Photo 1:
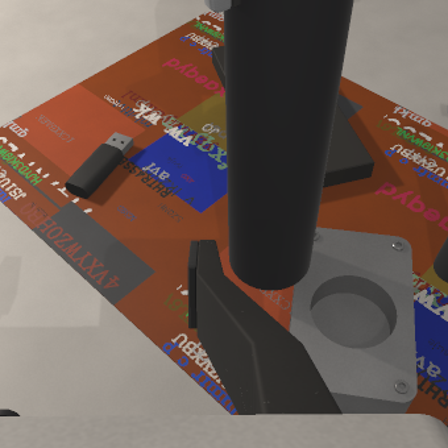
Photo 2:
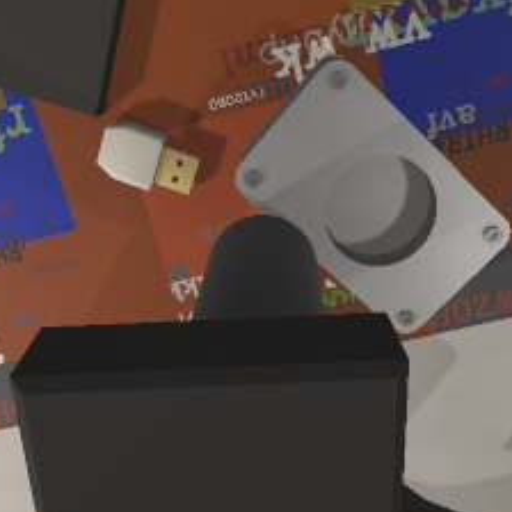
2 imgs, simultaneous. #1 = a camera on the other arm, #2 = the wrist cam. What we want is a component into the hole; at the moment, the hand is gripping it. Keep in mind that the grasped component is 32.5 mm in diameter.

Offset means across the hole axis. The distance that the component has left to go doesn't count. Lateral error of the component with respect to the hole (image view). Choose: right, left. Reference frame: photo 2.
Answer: Left
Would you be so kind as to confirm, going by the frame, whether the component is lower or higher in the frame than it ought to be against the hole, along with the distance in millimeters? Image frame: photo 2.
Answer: Lower, 15.6 mm
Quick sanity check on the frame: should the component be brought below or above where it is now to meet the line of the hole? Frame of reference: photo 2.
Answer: Above
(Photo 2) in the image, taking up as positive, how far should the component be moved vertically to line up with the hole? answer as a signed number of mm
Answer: +15.6 mm
